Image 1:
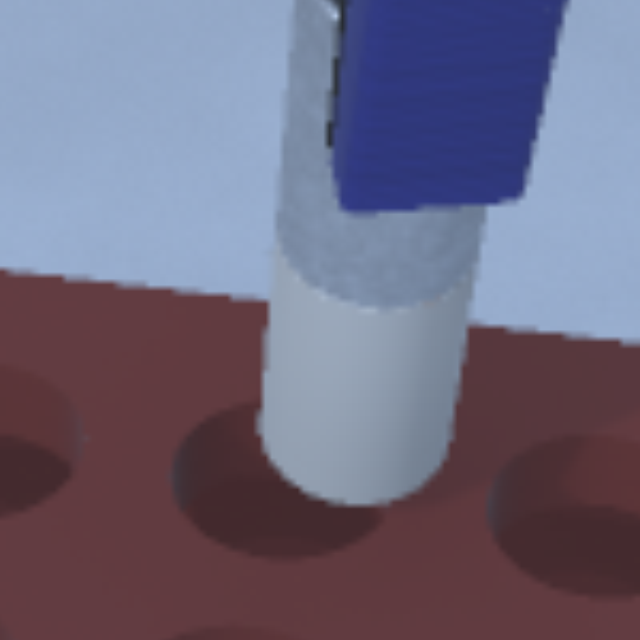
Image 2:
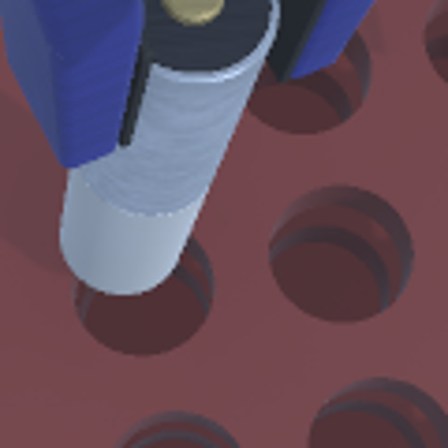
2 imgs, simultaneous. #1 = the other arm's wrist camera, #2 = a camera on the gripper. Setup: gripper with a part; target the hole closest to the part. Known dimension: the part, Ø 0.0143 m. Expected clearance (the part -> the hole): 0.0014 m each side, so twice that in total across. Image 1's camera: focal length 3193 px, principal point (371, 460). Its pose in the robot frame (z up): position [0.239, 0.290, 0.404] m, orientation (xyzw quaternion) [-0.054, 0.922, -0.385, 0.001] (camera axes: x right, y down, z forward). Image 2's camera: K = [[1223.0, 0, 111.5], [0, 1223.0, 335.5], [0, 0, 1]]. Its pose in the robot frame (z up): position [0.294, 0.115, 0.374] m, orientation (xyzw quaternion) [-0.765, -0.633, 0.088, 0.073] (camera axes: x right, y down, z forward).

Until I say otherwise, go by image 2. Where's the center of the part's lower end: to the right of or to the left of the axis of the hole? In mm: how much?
2.1 mm left
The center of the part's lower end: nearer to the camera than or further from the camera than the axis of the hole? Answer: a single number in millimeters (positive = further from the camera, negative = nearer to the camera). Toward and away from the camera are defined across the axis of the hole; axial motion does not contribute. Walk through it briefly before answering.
Image 2: tip at (120, 238), hole at (142, 285)
Image 1: tip at (354, 429), hole at (284, 477)
Let g be the gap along the axis, d the offset away from image 2's camera, and s the offset to the right in image 2
s ≈ -2.1 mm
In image 2 it looks 5.7 mm out along the axis: 0.26 g + 0.96 d + 0.03 s = 5.7
In image 1 it looks 3.7 mm out along the axis: 0.71 g - 0.14 d - 0.69 s = 3.7
Solving: g = 4.1 mm, d = 4.9 mm
Answer: 4.9
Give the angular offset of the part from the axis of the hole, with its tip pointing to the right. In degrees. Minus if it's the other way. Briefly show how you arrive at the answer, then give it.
Tip at (120, 238)
30 mm back along its center line: (156, 118)
If it were straight, that would be at (109, 141)
The difference has a component of 48.6 px to the right
At about 10.7 px/mm, that's 48.6 / 10.7 = 4.5 mm
Its top leans asin(4.5 / 30) = 9° that way, so its tip points to the left
Answer: -9
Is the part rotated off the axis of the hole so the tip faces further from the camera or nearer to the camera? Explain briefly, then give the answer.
Tip at (120, 238)
30 mm back along its center line: (156, 118)
If it were straight, that would be at (109, 141)
The difference has a component of 20.1 px further from the camera
At about 10.02 px/mm, that's 20.1 / 10.02 = 2.0 mm
Its top leans asin(2.0 / 30) = 4° that way, so its tip points nearer to the camera
Answer: Nearer
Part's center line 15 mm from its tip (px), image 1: (369, 305)
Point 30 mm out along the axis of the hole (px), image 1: (293, 170)
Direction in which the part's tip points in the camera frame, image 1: [-0.08, 0.58, 0.81]
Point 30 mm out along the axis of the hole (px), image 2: (137, 203)
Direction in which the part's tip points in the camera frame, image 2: [-0.10, 0.30, 0.95]
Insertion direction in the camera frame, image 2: [0.04, 0.22, 0.97]
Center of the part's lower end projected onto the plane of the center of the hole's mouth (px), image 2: (121, 248)
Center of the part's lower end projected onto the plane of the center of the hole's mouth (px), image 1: (352, 469)
